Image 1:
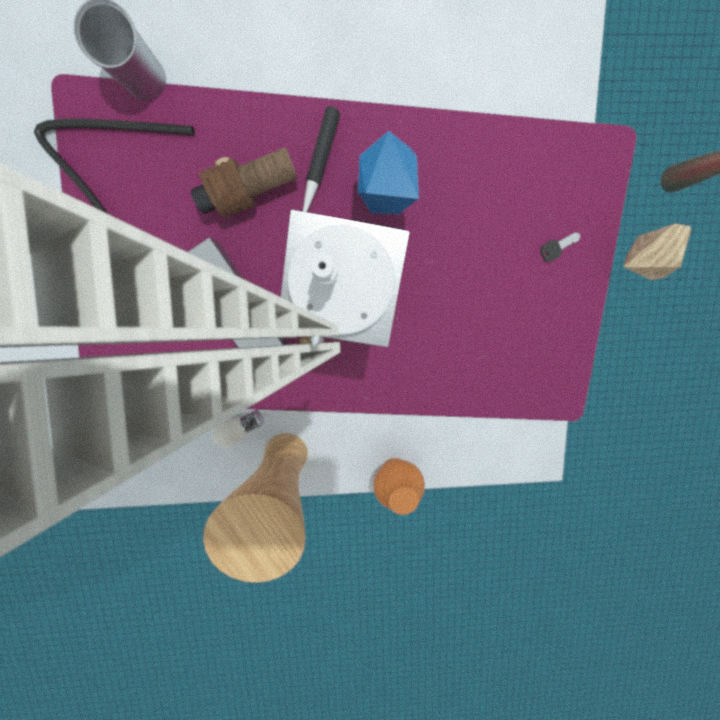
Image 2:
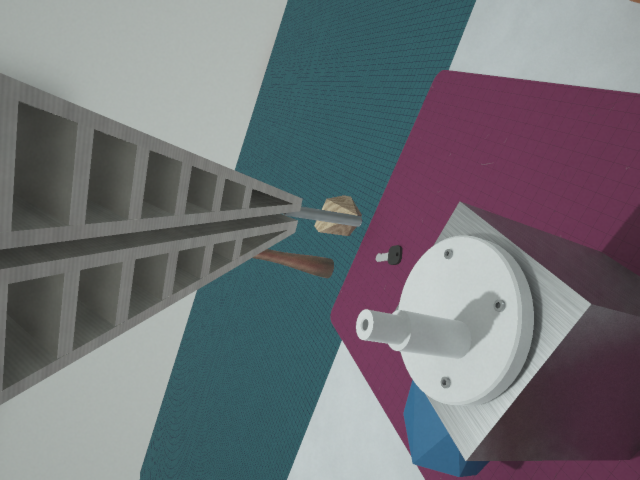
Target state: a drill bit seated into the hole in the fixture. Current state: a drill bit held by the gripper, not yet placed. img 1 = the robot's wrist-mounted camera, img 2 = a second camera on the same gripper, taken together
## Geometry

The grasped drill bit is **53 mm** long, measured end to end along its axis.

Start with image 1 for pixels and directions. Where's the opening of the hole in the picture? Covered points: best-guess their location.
(322, 265)

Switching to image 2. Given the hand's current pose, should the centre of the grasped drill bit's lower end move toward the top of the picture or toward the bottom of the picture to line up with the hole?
down

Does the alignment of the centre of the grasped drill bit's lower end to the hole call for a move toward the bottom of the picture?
yes

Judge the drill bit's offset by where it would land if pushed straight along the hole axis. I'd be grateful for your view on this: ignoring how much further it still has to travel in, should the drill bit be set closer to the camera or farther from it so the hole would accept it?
farther

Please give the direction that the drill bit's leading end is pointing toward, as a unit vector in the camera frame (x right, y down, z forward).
[0.92, 0.13, 0.36]

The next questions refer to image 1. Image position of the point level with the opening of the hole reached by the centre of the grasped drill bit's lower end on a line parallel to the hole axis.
(322, 335)

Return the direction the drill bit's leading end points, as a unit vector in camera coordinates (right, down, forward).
[-0.10, -0.06, 0.99]

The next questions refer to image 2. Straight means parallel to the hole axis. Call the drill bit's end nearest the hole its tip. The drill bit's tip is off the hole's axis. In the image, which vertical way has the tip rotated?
Up

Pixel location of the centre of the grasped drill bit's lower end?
(360, 221)

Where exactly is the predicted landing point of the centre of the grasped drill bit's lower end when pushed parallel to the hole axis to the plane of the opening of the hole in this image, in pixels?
(404, 234)

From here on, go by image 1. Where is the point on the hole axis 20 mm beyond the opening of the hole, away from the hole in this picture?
(319, 260)

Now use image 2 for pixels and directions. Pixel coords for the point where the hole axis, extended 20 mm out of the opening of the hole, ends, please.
(312, 316)

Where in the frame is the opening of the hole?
(364, 324)

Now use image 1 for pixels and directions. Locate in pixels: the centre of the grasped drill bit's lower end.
(319, 339)

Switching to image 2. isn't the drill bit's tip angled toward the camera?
yes

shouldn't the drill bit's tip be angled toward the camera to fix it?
no

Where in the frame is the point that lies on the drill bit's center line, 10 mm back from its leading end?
(329, 216)

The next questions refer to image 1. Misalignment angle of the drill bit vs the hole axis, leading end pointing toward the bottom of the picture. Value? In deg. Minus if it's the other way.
+7

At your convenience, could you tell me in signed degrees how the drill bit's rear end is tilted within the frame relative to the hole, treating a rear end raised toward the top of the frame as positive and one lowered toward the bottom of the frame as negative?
+7°
